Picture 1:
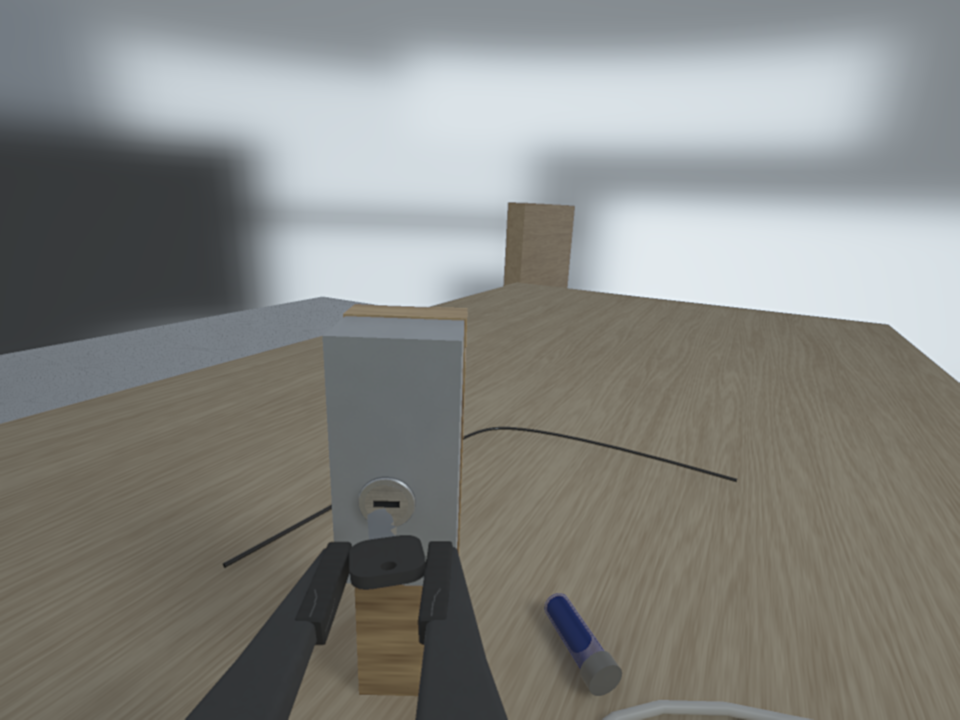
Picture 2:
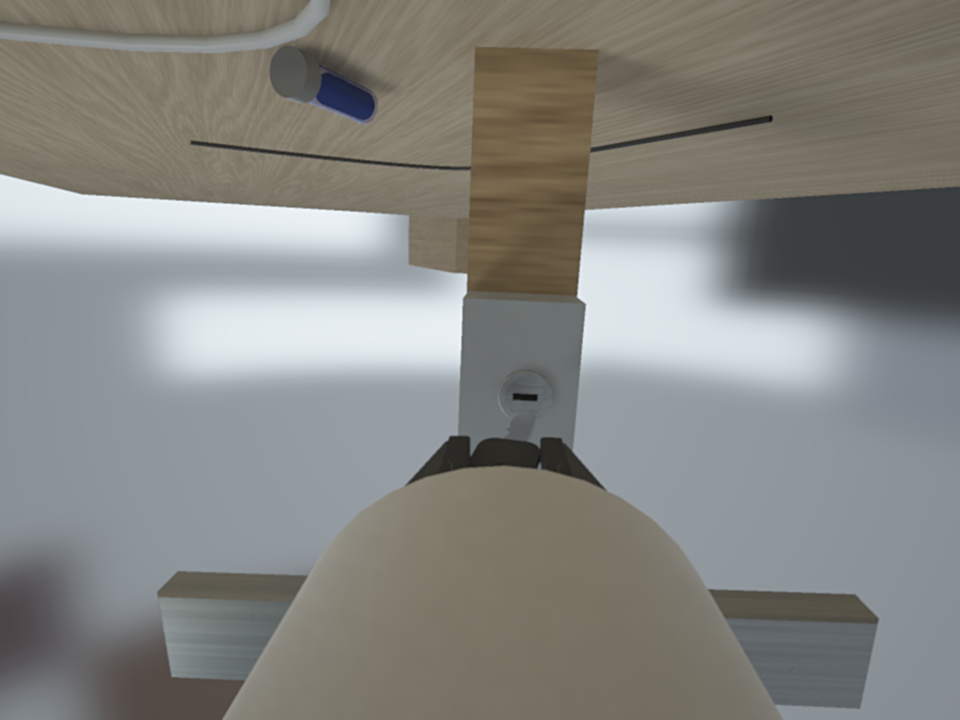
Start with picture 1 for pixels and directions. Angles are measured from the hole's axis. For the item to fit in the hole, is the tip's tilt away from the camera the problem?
Yes
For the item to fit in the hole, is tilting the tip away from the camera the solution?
No
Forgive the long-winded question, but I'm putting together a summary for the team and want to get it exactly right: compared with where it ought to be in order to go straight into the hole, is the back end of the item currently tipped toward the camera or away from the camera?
Toward
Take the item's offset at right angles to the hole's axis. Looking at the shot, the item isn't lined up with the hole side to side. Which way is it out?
Left
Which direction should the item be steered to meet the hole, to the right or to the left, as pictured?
It should be steered to the right.
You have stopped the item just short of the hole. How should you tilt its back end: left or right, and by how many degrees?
Left, 10°
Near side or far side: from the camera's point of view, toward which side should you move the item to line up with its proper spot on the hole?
Far side
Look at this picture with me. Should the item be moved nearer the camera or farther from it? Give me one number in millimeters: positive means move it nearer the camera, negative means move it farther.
-2.9 mm
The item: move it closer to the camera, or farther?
Farther
